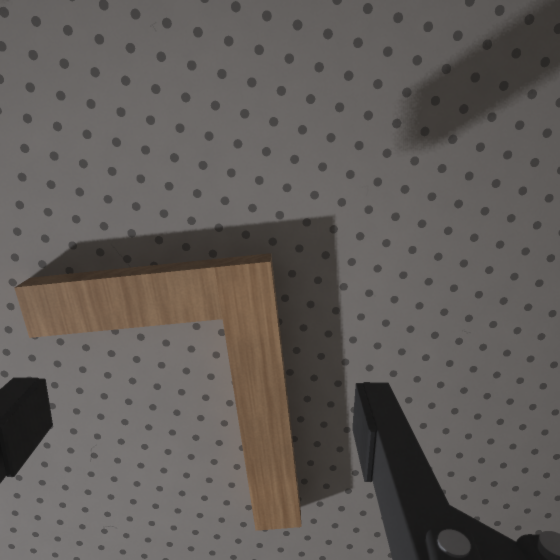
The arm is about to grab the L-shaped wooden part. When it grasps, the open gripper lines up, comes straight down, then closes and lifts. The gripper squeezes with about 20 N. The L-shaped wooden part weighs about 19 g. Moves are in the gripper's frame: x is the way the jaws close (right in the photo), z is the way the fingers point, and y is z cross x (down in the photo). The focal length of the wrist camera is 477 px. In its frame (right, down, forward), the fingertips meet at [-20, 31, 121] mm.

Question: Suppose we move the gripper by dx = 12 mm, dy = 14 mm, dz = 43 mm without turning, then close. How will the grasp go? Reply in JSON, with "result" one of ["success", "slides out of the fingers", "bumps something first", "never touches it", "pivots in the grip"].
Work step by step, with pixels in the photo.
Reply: Open fingertips: [145, 367] and [366, 370]
Their height above the table: 7 mm
Way in: clear.
The fingers overlap it by 3 mm from their tips.
Width at the pads: 19 mm
Once gripped, the pads press on it head-on.
Weight: about 19 g
Center of mass: [213, 364], 16 mm horizontally from the middle of where it's gripped
The pads can hold that.
Answer: {"result": "success"}
